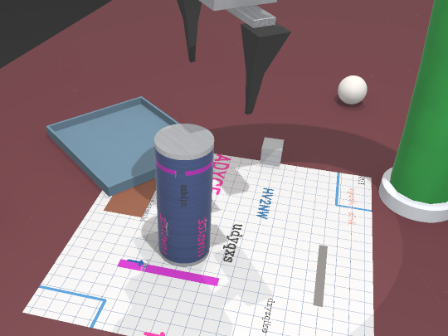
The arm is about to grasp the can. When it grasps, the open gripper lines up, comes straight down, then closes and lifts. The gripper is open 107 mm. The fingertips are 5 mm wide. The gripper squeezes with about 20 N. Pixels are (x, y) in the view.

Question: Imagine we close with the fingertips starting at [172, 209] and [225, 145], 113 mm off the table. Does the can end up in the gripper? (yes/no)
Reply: no
